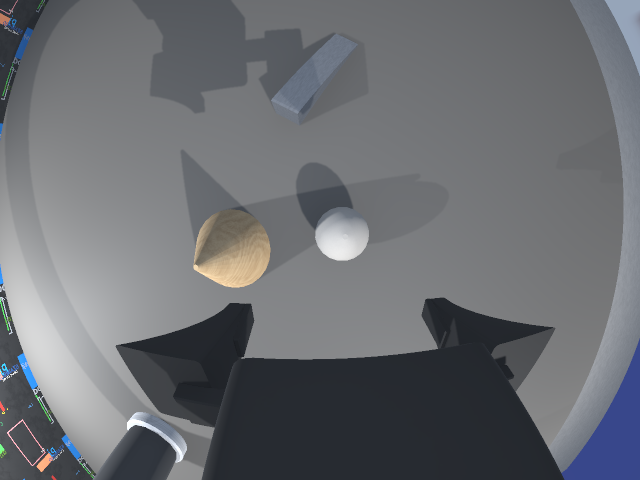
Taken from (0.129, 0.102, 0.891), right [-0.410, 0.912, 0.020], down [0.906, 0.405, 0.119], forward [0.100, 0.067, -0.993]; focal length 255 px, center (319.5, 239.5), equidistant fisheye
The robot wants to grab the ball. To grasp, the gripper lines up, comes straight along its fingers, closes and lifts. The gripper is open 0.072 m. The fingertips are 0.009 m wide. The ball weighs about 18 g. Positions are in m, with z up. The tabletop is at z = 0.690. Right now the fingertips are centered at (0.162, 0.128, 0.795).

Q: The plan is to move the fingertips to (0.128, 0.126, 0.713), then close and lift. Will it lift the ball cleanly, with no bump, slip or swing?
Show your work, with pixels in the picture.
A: Open fingertips: (295, 222) and (395, 222)
Their height above the table: 0.023 m
Way in: clear.
The fingers overlap it by 0.018 m from their tips.
Width at the pads: 0.036 m
Once gripped, the pads press on it about 20° from head-on.
Weight: about 18 g
Center of mass: (342, 233)
The pads can hold that.
Answer: Yes.

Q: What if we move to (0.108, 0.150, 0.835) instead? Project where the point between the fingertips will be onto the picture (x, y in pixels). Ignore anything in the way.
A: (508, 219)

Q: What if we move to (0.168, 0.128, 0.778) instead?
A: (332, 308)

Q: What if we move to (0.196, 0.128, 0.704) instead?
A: (310, 303)

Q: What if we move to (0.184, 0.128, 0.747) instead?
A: (317, 311)

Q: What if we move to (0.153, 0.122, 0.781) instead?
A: (335, 278)

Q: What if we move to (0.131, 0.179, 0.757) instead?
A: (434, 270)

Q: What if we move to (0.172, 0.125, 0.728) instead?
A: (320, 284)
